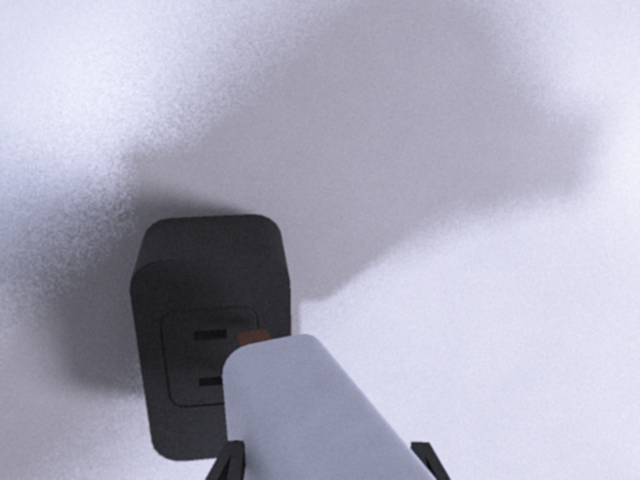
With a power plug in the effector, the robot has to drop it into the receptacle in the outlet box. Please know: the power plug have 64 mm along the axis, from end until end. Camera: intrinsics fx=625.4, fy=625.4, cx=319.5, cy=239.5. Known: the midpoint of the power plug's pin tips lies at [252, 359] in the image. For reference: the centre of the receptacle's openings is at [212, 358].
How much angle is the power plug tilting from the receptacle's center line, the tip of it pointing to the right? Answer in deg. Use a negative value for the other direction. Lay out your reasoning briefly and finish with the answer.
Tip at [252, 359]
30 mm back along its center line: [297, 437]
If it were straight, that would be at [258, 459]
The difference has a component of 39.1 px to the right
At about 5.62 px/mm, that's 39.1 / 5.62 = 7.0 mm
Its back end leans asin(7.0 / 30) = 13° that way, so its tip points to the left
=> -13
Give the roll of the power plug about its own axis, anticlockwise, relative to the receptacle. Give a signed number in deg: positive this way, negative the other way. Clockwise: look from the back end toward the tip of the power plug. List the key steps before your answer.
Across its tip, its midline runs from [238, 362] to [266, 356]
Matched to the receptacle, that would run from [238, 362] to [266, 356]
So it's rolled about 0°
=> 0
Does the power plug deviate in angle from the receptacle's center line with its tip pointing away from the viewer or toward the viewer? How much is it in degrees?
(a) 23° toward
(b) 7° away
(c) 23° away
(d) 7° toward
b
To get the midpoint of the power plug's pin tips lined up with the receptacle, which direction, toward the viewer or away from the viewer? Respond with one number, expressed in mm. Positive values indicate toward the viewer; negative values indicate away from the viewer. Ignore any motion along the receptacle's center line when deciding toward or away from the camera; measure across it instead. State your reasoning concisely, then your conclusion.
Tip at [252, 359], receptacle at [212, 358]
Gap along the axis ≈ 3.6 mm
Pushed straight in, it lands at [251, 349]
Its miss has a component of 7.2 px toward the viewer
Scale that way ≈ 3.68 px/mm
Offset = 7.2 / 3.68 = 2.0 mm
=> -2.0
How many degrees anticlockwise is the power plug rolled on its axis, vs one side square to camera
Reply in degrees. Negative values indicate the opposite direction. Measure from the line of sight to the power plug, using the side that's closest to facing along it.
-23
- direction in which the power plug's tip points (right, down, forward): [-0.36, -0.29, 0.88]
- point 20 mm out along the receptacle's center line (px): [210, 418]
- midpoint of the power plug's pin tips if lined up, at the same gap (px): [212, 368]
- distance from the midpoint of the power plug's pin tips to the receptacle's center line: 9.0 mm
